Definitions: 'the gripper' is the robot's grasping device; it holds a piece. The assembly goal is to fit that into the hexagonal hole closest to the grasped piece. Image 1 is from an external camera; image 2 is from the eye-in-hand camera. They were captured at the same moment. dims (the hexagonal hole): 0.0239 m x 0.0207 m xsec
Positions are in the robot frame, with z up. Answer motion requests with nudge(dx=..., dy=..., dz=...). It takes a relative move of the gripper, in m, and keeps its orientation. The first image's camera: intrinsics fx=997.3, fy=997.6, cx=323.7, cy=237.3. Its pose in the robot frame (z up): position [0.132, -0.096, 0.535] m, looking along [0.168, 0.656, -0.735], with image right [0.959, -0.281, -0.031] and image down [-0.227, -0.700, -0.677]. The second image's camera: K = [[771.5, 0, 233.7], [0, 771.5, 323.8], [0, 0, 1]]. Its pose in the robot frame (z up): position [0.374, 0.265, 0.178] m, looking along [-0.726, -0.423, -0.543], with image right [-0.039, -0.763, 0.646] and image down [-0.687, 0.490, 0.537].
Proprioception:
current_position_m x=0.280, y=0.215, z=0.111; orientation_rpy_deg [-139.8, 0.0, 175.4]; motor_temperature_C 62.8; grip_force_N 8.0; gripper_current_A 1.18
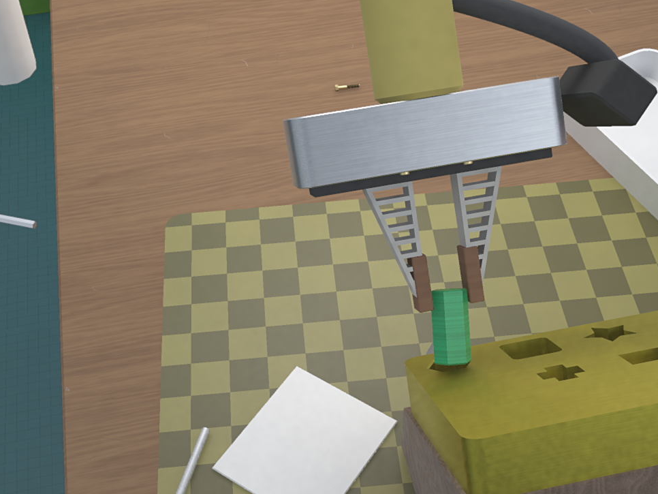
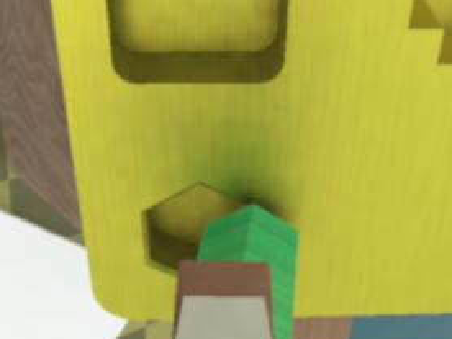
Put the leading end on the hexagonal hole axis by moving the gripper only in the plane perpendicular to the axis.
nudge(dx=0.001, dy=0.008, dz=-0.006)
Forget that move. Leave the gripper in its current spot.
nudge(dx=0.000, dy=0.000, dz=0.000)
